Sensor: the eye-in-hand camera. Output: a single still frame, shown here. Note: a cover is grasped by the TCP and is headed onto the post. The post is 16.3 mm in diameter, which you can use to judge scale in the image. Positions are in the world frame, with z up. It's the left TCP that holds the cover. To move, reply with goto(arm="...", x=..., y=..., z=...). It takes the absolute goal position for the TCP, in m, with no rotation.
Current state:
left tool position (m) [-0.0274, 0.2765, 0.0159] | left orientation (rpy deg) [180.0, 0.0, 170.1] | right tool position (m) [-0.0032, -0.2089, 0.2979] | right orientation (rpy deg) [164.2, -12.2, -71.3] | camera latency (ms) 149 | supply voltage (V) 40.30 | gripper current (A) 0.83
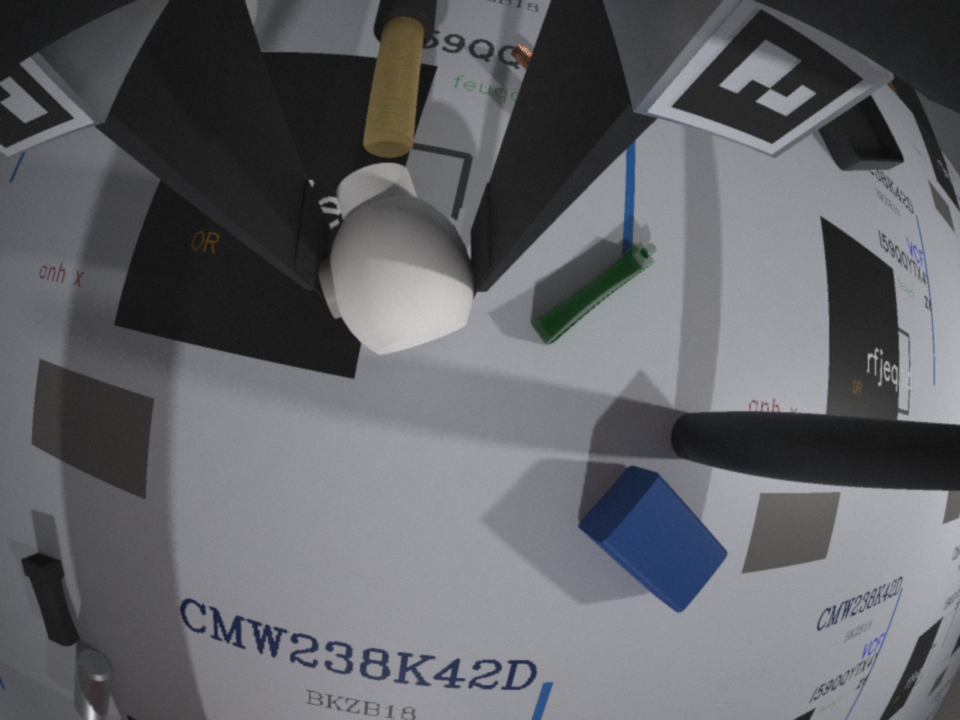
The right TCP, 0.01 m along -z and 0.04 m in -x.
goto(arm="right", x=-0.0432, y=-0.2089, z=0.2879)
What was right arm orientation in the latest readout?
[164.2, -12.2, -71.3]
